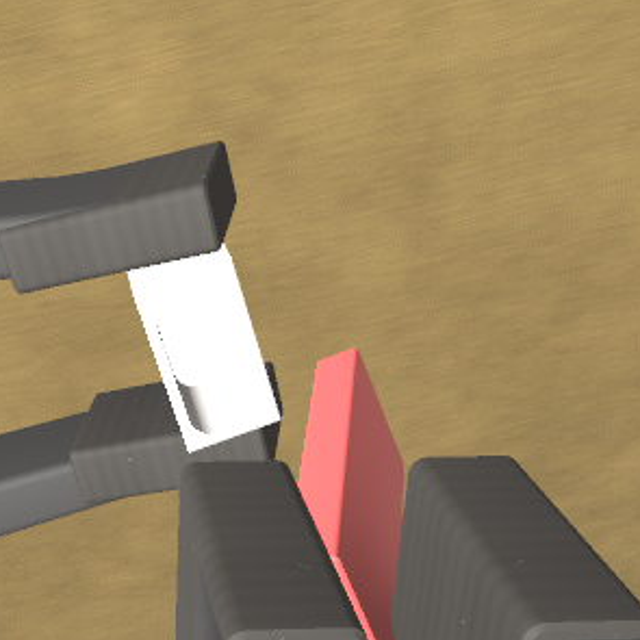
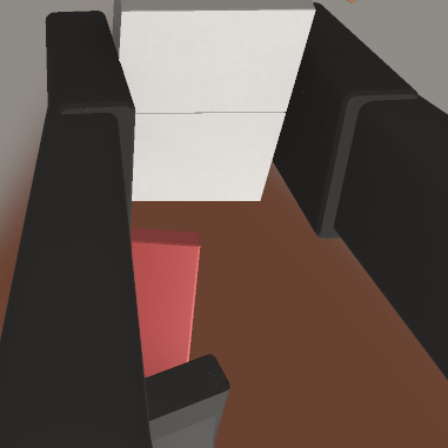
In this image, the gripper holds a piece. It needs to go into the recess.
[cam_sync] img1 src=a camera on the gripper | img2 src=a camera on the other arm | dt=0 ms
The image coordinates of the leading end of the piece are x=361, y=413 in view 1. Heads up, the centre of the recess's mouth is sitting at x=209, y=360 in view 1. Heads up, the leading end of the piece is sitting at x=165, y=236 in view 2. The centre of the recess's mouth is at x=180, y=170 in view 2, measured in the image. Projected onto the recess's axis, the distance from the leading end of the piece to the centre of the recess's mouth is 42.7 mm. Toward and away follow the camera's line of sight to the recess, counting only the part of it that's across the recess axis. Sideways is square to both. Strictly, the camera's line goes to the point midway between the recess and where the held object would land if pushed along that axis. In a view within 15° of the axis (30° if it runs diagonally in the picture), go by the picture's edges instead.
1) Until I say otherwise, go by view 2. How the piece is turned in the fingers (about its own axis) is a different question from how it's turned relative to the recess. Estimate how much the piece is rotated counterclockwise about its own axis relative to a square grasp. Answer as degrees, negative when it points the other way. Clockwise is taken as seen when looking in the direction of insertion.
+27

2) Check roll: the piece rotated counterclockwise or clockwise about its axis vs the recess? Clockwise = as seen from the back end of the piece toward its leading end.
counterclockwise

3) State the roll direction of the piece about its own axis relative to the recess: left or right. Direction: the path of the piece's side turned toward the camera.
left

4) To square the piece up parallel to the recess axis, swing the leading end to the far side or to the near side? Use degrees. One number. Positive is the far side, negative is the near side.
-15

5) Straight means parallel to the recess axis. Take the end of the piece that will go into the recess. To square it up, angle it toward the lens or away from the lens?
Toward the lens

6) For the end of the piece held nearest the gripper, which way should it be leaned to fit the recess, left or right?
left

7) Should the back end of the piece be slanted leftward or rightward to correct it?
It should be slanted leftward.

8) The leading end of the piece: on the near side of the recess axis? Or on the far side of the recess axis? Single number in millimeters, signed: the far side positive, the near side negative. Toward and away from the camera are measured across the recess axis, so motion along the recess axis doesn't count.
+14.9

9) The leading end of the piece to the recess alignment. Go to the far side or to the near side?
near side
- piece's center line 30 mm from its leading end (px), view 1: x=350, y=538
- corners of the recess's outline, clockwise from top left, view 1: x=147, y=302, x=224, y=273, x=268, y=415, x=196, y=441
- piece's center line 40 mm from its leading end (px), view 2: x=157, y=350
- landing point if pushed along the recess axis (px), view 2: x=183, y=115
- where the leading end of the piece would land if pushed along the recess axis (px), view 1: x=296, y=312
